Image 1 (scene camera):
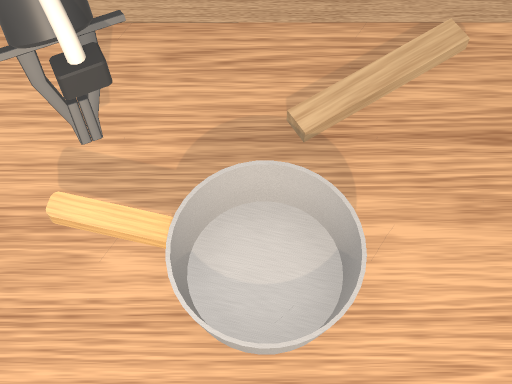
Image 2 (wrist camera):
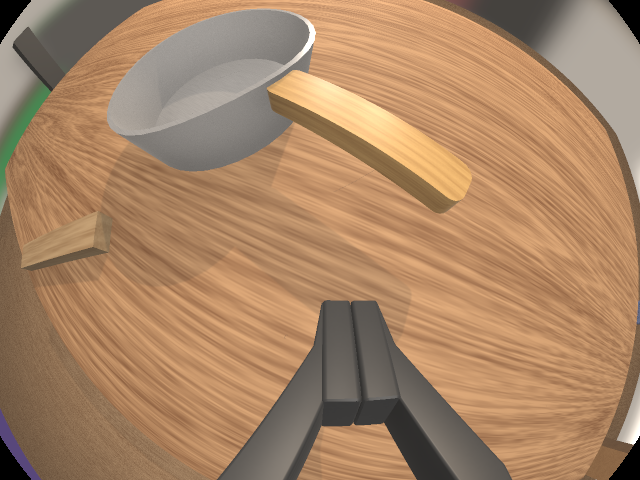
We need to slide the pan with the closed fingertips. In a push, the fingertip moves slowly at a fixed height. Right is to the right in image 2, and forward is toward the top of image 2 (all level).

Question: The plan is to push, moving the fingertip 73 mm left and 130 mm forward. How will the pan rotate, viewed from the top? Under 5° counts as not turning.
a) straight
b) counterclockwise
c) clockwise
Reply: a

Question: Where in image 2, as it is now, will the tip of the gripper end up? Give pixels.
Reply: (218, 81)

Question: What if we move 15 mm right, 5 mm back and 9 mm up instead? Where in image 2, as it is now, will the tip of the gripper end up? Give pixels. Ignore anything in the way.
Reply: (397, 334)

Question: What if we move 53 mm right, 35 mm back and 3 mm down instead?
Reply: (466, 386)
